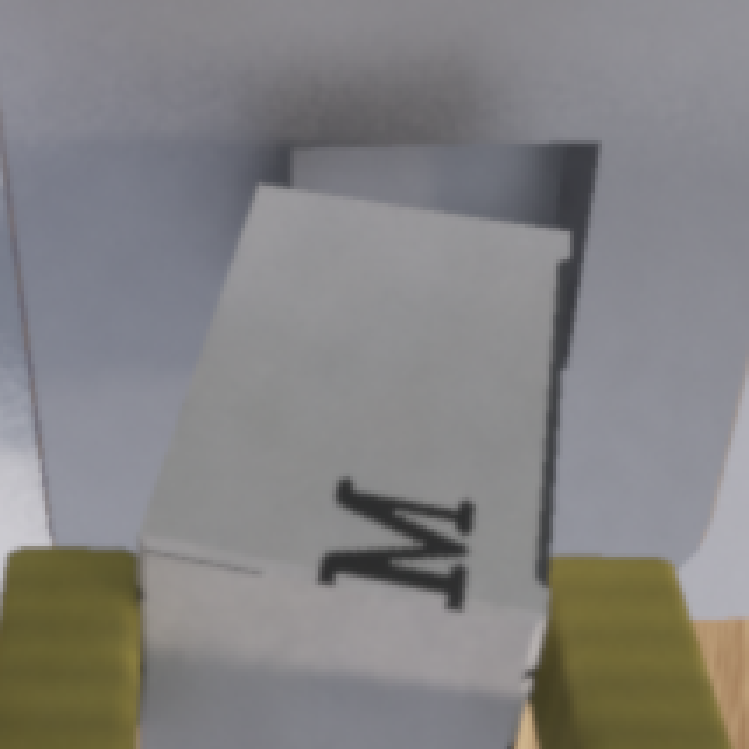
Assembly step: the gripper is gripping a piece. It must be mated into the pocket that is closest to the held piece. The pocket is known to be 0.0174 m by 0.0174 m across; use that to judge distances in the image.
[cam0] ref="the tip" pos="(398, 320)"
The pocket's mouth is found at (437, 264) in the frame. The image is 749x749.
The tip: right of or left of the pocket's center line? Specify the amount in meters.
0.0027 m left
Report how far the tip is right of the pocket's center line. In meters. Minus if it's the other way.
-0.0027
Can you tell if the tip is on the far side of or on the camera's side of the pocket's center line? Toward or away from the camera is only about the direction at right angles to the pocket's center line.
Camera's side
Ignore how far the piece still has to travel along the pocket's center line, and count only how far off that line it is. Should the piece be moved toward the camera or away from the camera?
away from the camera
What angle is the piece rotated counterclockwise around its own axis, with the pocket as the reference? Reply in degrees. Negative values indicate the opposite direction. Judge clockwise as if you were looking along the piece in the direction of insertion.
-2.8
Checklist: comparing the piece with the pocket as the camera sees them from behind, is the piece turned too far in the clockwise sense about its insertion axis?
Yes
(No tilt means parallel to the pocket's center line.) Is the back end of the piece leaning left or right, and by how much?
Left, 12.8°
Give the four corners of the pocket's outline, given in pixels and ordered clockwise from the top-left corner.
(292, 148), (601, 141), (567, 369), (290, 374)
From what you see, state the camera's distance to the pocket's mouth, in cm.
9.3 cm
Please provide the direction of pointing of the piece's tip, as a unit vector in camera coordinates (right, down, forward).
[0.23, -0.56, 0.79]
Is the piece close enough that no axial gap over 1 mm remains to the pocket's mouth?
No
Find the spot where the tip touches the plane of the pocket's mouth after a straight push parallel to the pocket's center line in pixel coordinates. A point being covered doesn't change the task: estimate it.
(386, 244)
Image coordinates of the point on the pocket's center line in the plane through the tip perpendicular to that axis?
(452, 341)
